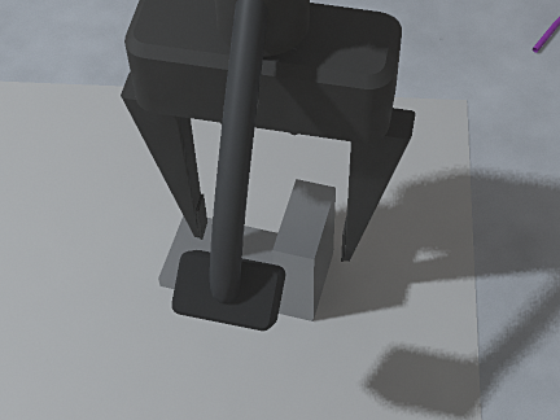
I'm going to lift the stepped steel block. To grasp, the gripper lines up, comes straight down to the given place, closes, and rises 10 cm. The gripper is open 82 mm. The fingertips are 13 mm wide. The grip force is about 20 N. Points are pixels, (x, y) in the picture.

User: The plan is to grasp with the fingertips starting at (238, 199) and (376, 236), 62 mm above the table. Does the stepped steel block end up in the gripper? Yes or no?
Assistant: Yes
